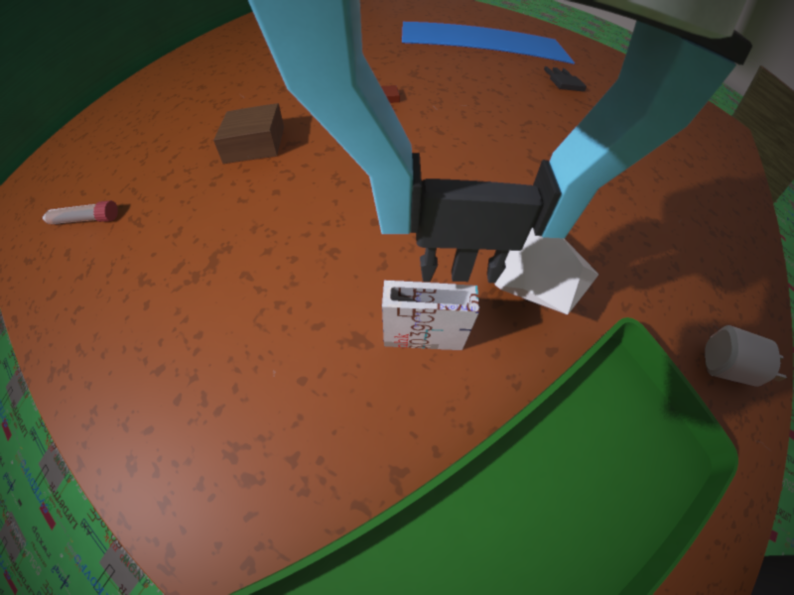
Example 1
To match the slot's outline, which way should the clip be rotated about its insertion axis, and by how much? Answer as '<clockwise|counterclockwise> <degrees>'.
clockwise 3
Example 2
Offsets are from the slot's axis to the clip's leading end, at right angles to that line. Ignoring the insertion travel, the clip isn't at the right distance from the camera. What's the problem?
It's too far from the camera.
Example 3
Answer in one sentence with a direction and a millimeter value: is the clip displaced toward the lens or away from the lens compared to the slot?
It is displaced 2.6 mm away from the lens.
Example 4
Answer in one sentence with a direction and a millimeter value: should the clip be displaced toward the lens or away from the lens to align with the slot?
It should be displaced 2.6 mm toward the lens.
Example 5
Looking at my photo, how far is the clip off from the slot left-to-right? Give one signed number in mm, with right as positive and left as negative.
+7.9 mm
